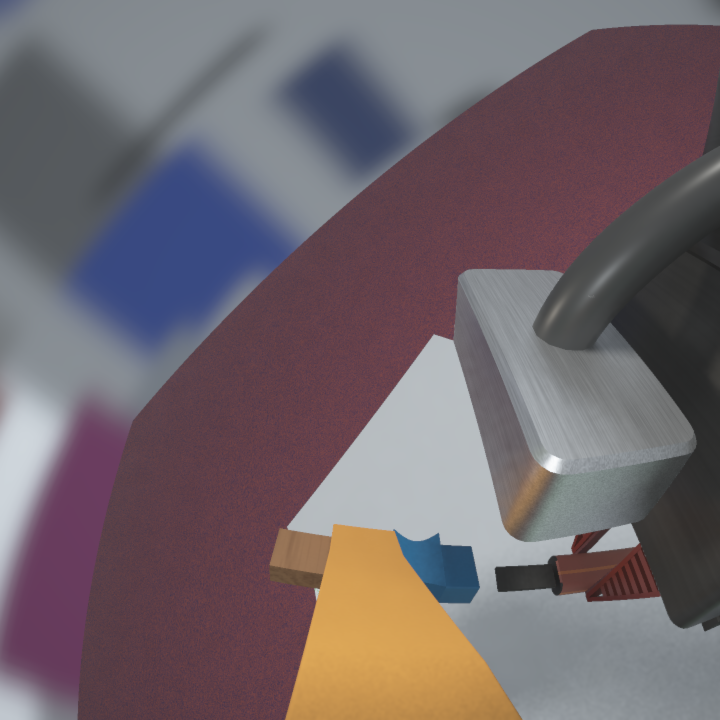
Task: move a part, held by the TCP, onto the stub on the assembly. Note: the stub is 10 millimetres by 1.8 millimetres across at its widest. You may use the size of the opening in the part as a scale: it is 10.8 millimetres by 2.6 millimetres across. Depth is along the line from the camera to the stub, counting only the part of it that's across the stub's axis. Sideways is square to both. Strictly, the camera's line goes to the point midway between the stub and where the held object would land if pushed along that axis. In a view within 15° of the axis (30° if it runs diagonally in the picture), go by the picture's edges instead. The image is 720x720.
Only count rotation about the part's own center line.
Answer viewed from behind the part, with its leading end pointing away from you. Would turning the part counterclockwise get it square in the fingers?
Yes
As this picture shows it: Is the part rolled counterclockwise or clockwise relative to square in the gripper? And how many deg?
Clockwise, 25.2 degrees
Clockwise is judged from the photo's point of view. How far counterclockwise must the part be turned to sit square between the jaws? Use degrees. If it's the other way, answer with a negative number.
25.2
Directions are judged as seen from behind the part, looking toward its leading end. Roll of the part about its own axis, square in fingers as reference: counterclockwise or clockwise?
Clockwise
